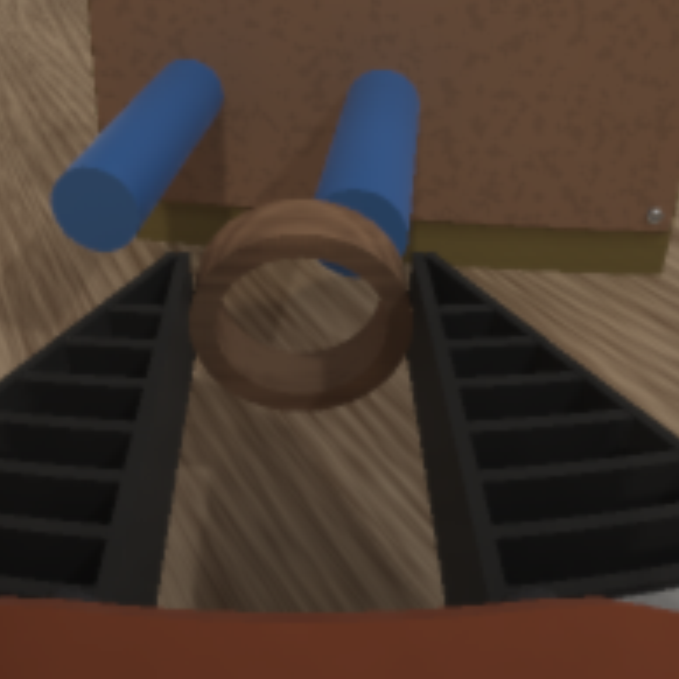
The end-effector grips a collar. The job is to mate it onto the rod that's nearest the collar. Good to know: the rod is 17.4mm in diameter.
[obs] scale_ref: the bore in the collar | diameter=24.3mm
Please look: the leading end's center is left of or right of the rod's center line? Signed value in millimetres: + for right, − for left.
-6.4
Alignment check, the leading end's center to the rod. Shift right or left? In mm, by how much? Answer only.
6.4 mm right
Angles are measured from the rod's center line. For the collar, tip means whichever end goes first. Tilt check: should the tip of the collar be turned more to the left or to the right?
right
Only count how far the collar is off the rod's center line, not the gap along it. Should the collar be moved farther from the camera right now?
No
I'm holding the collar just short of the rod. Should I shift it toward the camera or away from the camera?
I should shift it toward the camera.
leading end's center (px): (300, 290)
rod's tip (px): (356, 235)
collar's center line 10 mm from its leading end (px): (300, 329)
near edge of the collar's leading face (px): (321, 199)
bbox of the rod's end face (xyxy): [305, 189, 407, 278]
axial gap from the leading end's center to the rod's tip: 17.1 mm
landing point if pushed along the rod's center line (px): (317, 233)
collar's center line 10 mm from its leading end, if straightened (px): (289, 328)
